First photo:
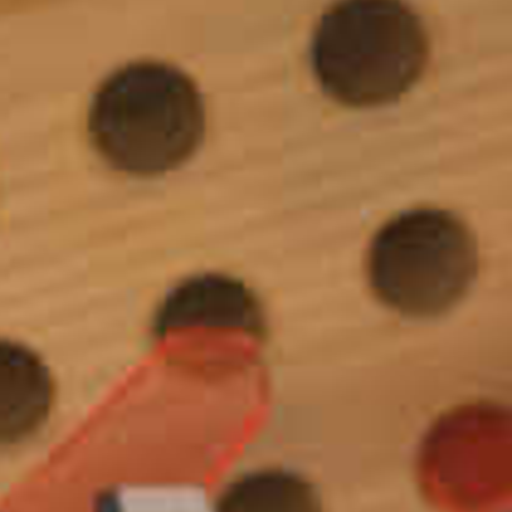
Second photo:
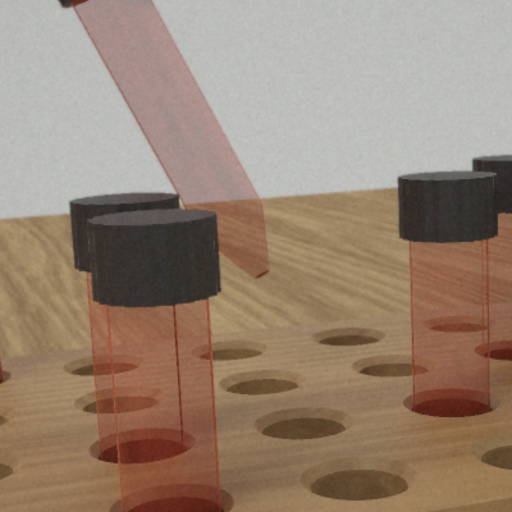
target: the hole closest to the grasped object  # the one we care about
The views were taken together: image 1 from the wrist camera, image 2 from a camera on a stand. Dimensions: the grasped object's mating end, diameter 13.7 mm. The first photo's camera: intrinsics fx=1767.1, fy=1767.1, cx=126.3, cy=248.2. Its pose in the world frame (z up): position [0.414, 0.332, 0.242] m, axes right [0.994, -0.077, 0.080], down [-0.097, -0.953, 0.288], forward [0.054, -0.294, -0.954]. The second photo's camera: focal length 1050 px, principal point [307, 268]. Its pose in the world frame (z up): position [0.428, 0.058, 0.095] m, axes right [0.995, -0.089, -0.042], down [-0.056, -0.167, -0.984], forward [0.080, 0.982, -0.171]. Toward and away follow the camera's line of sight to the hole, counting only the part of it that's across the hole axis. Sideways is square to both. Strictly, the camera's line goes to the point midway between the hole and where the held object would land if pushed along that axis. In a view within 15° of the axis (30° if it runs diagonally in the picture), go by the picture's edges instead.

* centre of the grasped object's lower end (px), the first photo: [242, 347]
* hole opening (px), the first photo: [212, 332]
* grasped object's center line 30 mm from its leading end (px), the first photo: [149, 454]
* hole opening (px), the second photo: [262, 381]
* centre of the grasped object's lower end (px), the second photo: [262, 274]
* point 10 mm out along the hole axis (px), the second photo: [259, 332]
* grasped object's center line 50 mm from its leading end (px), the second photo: [136, 46]
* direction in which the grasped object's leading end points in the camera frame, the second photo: [0.47, 0.86, 0.18]
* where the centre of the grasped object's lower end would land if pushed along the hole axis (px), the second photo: [267, 374]
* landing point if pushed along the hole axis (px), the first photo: [219, 290]
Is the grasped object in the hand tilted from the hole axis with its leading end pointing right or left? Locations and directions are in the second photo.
right
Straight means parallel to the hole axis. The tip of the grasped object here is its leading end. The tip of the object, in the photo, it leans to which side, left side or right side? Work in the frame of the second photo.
right
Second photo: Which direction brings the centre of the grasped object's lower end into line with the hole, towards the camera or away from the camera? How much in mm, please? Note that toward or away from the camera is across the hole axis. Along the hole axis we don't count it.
towards, 5 mm
